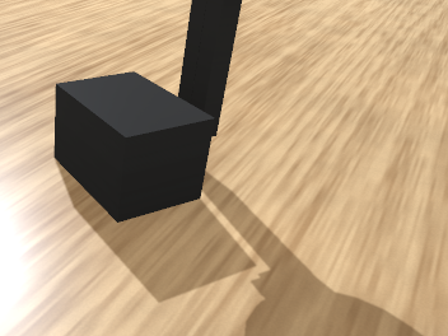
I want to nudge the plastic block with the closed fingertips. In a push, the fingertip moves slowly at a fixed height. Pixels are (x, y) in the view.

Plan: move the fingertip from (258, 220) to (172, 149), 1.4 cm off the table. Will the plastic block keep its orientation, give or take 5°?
No.
